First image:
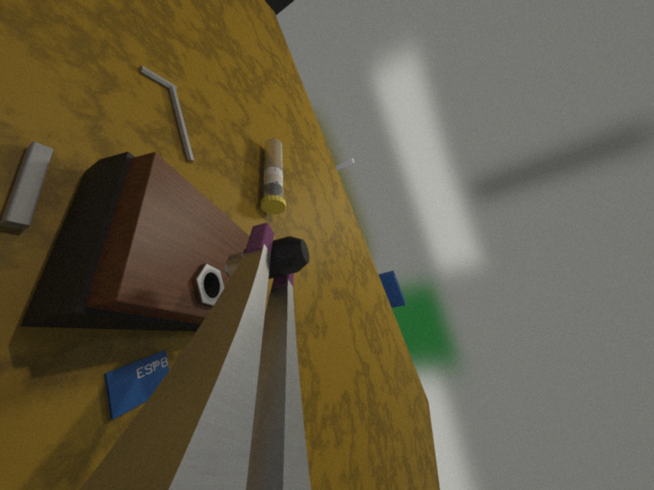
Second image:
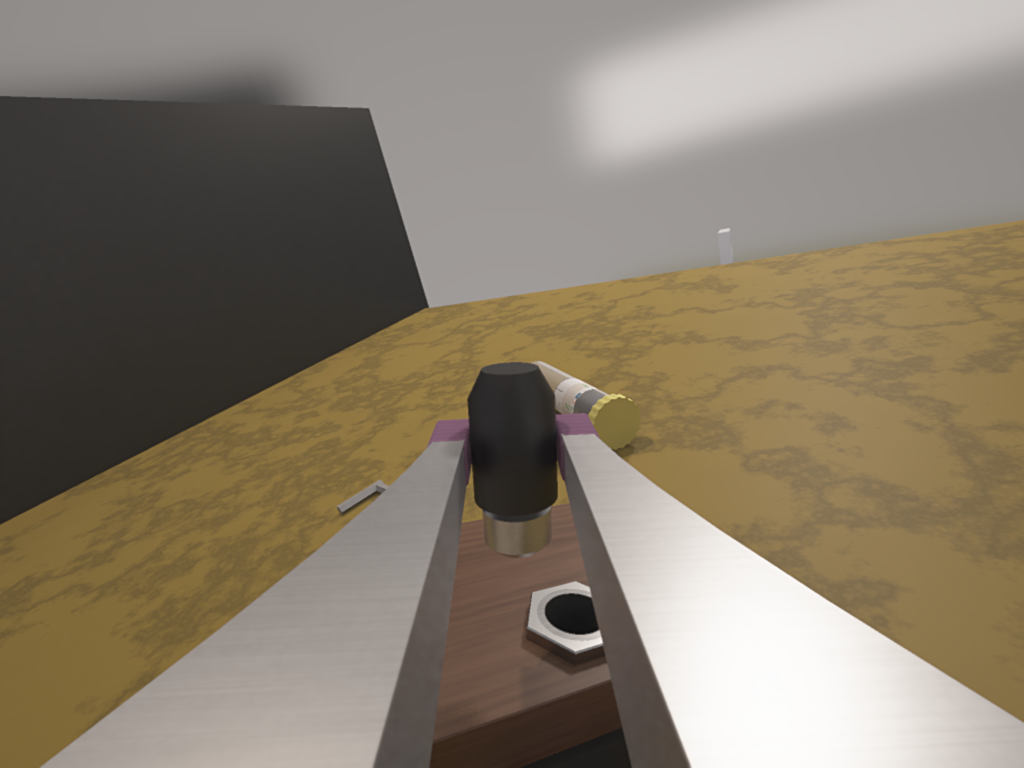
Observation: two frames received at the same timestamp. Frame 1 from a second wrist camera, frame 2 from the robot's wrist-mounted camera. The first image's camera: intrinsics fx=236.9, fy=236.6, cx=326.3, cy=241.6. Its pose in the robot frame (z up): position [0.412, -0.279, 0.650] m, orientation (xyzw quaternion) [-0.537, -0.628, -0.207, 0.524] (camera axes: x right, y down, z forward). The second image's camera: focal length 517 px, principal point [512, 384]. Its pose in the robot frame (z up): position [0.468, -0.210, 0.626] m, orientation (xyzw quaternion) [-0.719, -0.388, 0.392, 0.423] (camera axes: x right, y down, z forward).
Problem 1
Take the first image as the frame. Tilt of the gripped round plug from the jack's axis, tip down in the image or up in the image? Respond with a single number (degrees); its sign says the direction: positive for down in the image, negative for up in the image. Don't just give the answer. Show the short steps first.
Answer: Tip at [231, 269]
30 mm back along its center line: [277, 258]
If it were straight, that would be at [278, 260]
The difference has a component of 2.4 px up in the image
At about 1.71 px/mm, that's 2.4 / 1.71 = 1.4 mm
Its rear end leans asin(1.4 / 30) = 3° that way, so its tip points down in the image
Answer: 3
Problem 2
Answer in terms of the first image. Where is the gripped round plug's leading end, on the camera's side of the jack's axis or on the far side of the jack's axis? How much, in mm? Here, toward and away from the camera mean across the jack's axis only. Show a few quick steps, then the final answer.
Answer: The first image: tip at [231, 269], jack at [212, 285]
The second image: tip at [518, 544], jack at [575, 613]
Let g be the gap along the axis, d the offset away from the first image's camera, and s the offset downward in the first image
s ≈ -7.3 mm
In the first image it looks 11.7 mm out along the axis: 0.83 g + 0.56 d + 0.01 s = 11.7
In the second image it looks -15.7 mm across the axis (right is positive): 0.58 d + 0.81 s = -15.7
Solving: g = 25.6 mm, d = -16.9 mm
Answer: camera's side, 16.9 mm
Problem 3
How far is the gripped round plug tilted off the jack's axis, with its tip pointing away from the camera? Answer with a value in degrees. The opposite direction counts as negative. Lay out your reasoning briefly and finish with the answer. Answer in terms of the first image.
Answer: If it were straight, the gripped round plug would be seen about 60° from end-on
It's seen about 58° from end-on
Its rear end leans 60 - 58 = 2° towards the camera, so its tip points away from the camera
Answer: 2
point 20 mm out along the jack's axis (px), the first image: [239, 279]
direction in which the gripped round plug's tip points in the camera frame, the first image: [-0.96, 0.24, 0.17]
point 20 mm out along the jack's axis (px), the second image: [579, 550]
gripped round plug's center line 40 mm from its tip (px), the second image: [511, 397]
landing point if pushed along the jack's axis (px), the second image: [516, 628]
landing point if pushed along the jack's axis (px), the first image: [193, 277]
